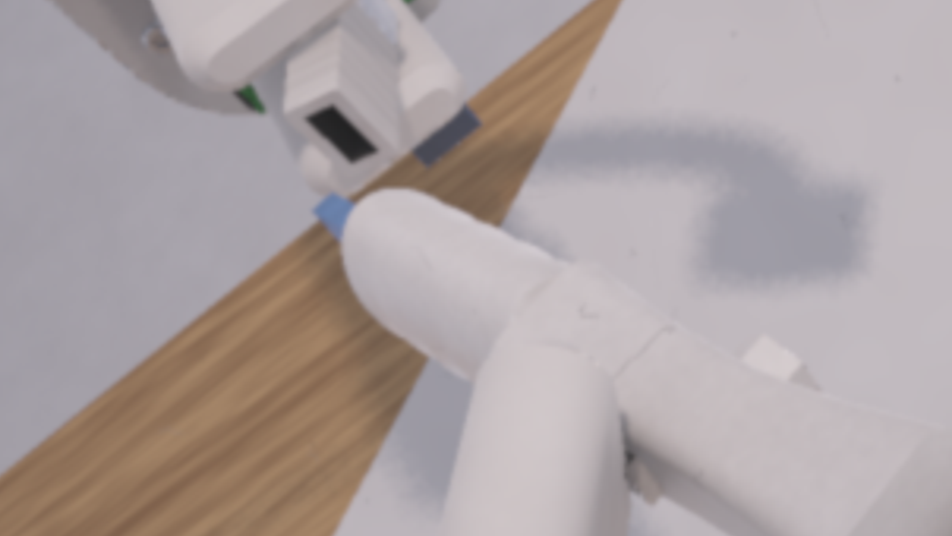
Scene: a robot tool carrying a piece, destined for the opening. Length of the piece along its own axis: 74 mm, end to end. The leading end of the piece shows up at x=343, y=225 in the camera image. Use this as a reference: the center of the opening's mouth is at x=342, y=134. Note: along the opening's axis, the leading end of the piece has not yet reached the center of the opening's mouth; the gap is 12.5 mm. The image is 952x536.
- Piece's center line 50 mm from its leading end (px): x=662, y=407
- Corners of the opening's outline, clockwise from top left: x=303, y=117, x=332, y=103, x=380, y=151, x=351, y=164
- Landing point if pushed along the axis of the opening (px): x=346, y=133
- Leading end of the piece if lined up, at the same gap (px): x=339, y=227
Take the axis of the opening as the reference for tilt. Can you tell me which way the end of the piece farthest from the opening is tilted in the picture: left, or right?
Right
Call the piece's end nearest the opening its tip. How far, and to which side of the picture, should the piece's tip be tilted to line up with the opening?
23° to the right
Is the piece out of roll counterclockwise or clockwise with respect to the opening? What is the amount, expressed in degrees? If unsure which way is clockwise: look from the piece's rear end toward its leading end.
Clockwise, 3°
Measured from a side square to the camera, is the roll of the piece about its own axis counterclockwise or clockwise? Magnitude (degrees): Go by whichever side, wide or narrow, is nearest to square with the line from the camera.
Clockwise, 16°
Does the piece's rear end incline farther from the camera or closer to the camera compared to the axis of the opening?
Closer
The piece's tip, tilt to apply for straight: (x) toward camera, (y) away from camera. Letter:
x
